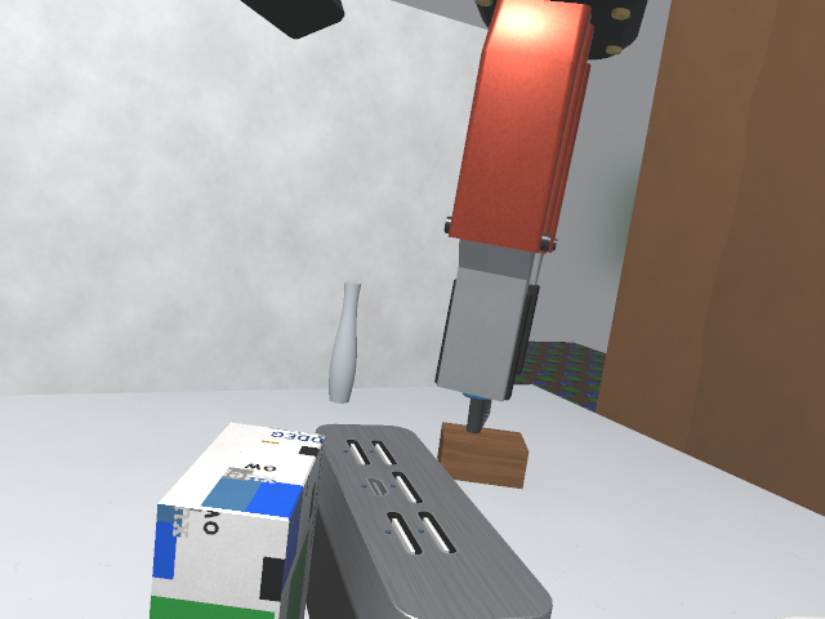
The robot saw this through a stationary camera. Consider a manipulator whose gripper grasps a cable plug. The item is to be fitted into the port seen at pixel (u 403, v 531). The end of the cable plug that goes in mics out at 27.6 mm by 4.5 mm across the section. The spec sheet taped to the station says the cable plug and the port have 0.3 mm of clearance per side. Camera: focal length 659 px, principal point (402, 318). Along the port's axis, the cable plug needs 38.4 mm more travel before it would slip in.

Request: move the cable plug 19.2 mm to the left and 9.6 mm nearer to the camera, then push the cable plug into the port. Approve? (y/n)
No. Roll the cable plug 32° anticlockwise, as seen from its top. Then make that move, and push it straight in.
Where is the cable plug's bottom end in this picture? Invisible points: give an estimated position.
(478, 421)
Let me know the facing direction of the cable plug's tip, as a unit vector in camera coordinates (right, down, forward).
[-0.12, 0.98, 0.14]
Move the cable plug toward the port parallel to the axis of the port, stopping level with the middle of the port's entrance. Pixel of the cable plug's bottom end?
(462, 528)
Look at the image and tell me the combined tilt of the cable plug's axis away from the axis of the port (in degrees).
1
